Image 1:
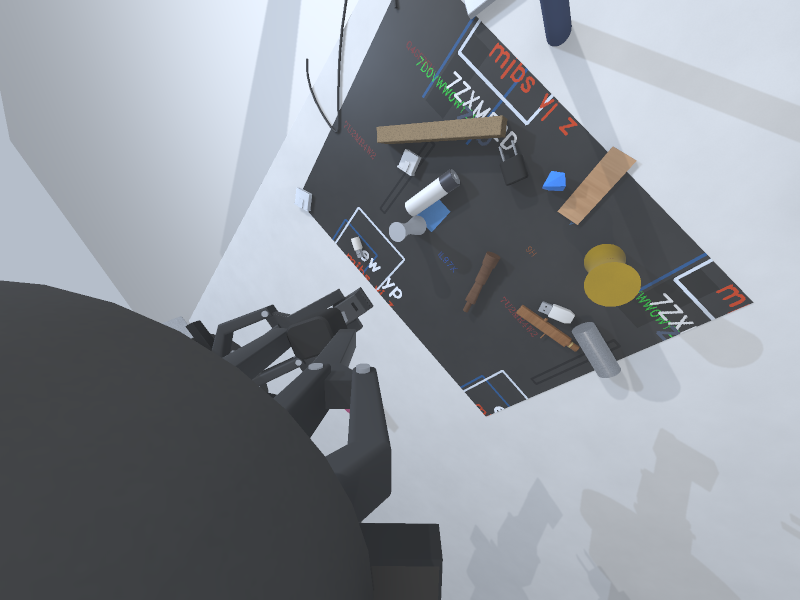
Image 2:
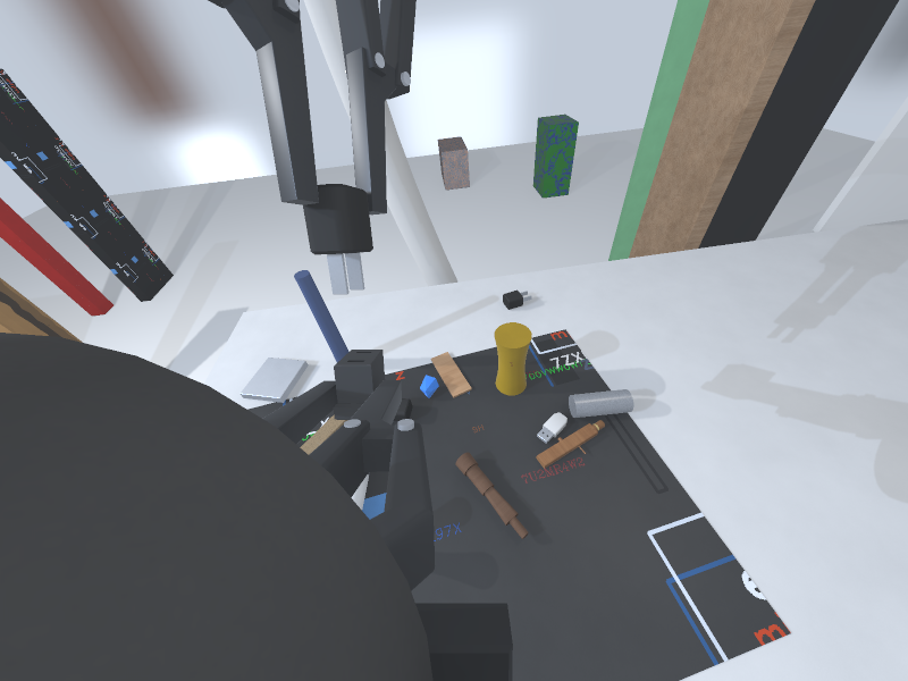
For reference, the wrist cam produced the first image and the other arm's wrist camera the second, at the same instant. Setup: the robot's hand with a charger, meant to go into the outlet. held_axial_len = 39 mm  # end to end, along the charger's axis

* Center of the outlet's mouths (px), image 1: [347, 311]
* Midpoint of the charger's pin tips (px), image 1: [335, 319]
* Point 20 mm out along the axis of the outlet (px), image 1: [340, 318]
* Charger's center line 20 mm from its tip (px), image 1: [324, 328]
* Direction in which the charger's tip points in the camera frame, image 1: [0.06, -0.17, 0.98]
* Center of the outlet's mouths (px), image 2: [360, 356]
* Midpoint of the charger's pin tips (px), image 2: [349, 292]
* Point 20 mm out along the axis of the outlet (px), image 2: [355, 311]
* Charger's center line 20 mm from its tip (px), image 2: [342, 241]
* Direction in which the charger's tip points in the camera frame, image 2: [0.04, 0.96, 0.29]
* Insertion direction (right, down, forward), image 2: [0.01, 0.97, 0.25]
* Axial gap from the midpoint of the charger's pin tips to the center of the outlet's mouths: 28.0 mm
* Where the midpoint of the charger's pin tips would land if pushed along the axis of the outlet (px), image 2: [355, 356]
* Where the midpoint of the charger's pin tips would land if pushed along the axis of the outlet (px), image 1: [345, 309]
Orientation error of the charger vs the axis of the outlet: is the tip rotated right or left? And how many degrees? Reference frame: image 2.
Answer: Right, 3°
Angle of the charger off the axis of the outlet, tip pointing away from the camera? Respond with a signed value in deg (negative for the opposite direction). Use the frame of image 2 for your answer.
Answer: 2
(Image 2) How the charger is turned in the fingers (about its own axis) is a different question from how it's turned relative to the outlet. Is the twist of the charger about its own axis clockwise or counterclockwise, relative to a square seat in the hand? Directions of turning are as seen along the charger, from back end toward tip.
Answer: Counterclockwise
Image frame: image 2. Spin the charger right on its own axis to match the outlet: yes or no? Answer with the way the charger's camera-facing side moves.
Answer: Yes
